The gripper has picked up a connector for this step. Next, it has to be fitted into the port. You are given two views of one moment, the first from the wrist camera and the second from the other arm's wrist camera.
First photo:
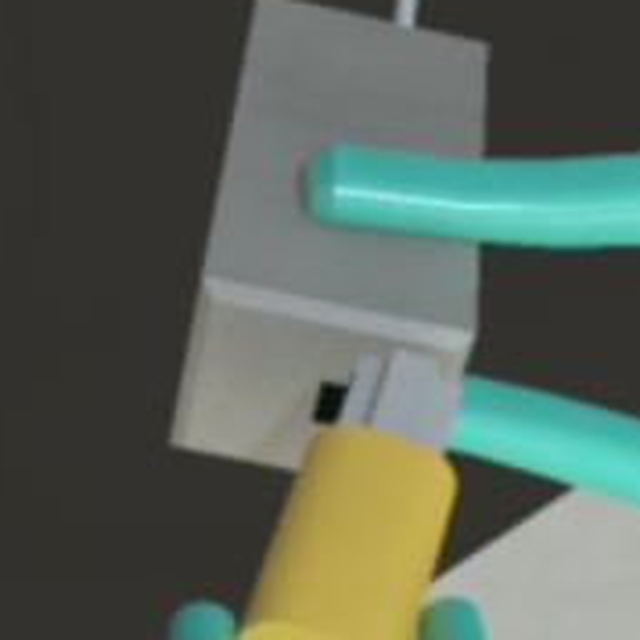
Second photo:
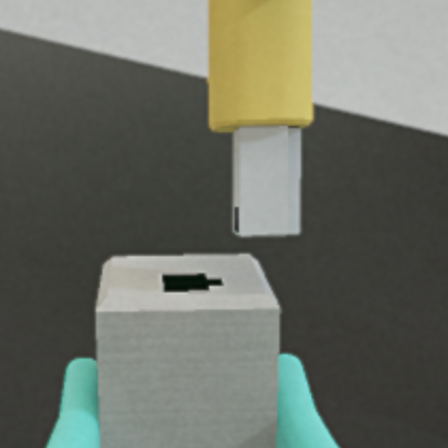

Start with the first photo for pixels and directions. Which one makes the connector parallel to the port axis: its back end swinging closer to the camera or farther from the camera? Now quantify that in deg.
Farther, 1.2°
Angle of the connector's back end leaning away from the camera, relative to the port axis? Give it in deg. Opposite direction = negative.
-1.2
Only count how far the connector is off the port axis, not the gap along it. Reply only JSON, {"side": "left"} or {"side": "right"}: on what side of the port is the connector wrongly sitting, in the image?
{"side": "right"}
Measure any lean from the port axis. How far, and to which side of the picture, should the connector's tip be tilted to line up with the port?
9.0° to the left
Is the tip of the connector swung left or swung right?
It's swung right.
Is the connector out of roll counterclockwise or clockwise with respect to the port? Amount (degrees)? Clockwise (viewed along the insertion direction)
Clockwise, 0.2°
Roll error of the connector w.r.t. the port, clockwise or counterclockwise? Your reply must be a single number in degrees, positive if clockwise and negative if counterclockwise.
+0.2
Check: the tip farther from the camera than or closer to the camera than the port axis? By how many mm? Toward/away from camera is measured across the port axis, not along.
Closer, 10 mm
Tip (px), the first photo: (406, 390)
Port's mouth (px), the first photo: (364, 410)
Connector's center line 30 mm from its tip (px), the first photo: (345, 577)
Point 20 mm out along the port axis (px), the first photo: (352, 531)
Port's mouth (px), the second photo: (185, 282)
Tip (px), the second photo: (259, 234)
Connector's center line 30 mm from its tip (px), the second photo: (259, 16)
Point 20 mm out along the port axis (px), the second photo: (184, 146)
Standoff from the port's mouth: 8 mm
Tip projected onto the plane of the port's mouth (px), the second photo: (258, 285)
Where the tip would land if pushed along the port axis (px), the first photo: (409, 346)
